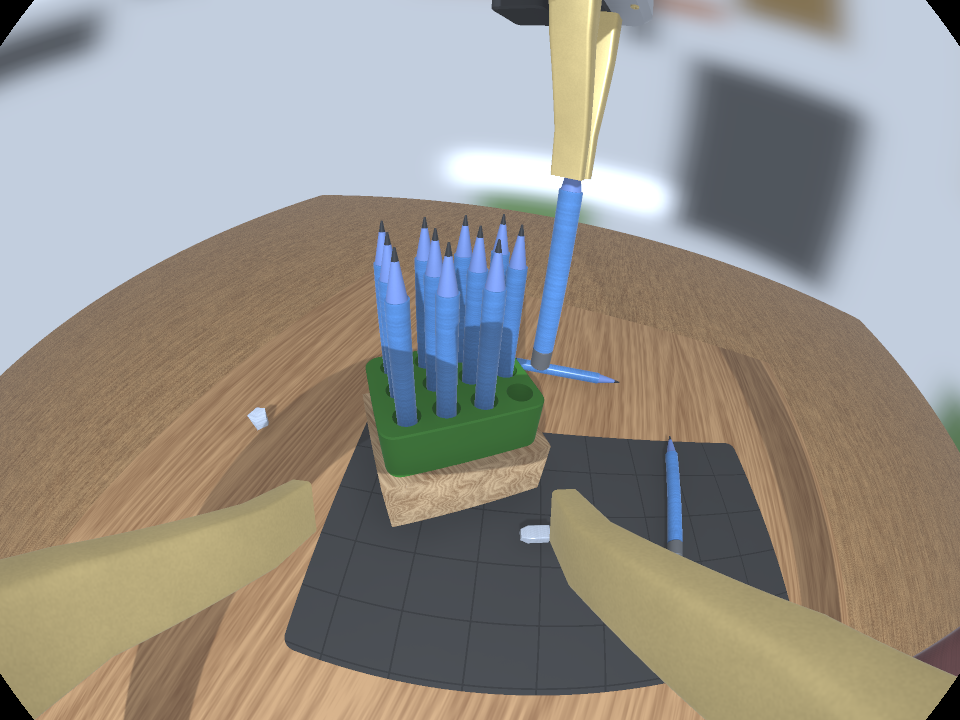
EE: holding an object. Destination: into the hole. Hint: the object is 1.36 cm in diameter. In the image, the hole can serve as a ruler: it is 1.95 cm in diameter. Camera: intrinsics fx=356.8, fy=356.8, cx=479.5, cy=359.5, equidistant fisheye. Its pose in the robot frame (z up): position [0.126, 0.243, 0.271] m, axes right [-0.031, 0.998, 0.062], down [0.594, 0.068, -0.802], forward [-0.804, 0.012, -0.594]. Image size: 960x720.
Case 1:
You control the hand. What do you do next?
Move the object 10.2 mm left and 6.4 mm toward the camera. Then guide it straight in.
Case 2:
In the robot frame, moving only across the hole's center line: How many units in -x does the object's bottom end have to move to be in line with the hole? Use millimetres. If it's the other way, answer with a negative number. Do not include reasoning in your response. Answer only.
-4.2
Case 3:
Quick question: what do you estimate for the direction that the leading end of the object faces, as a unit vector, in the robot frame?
[0.01, -0.01, -1.00]
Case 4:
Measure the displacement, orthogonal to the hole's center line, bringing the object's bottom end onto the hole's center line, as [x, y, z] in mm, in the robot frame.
[4.2, -11.3, 0.0]
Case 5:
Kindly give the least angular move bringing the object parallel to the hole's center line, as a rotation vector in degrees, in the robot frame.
[0, 1, 0]
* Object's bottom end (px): [539, 365]
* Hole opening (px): [519, 392]
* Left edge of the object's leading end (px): [531, 363]
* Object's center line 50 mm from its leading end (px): [552, 301]
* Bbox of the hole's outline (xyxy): [506, 383, 533, 401]
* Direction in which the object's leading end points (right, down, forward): [-0.07, 0.81, 0.59]
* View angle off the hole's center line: 49°
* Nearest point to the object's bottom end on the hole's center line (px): [524, 368]
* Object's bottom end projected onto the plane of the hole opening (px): [534, 389]
